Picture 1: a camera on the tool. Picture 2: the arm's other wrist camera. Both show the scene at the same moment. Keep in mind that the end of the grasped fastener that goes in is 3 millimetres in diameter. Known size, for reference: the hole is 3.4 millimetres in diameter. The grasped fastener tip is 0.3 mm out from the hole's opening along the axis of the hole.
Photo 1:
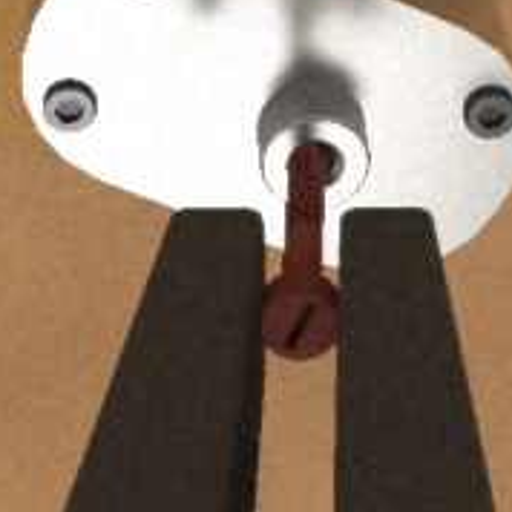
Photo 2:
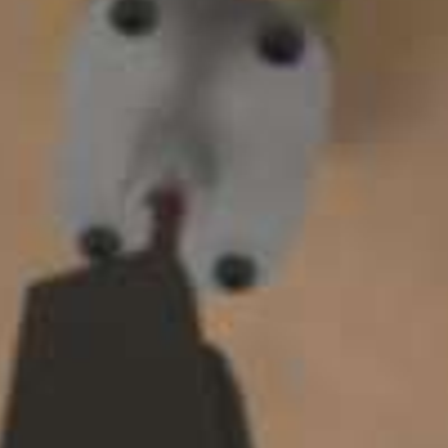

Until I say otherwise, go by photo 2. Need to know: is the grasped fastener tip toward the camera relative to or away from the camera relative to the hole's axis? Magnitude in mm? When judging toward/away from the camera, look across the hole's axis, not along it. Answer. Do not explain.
Toward, 0.9 mm

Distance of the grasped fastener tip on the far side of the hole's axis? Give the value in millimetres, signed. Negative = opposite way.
-0.9

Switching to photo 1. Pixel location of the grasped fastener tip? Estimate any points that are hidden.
(307, 160)

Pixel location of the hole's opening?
(315, 165)

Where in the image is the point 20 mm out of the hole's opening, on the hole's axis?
(337, 328)

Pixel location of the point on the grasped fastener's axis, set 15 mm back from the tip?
(302, 260)

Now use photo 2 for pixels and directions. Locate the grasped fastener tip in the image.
(168, 204)

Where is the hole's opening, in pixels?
(164, 207)

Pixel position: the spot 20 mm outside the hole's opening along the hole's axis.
(130, 383)

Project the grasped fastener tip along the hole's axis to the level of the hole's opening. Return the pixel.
(168, 201)

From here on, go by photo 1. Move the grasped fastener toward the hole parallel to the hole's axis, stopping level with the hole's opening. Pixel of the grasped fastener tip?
(306, 158)
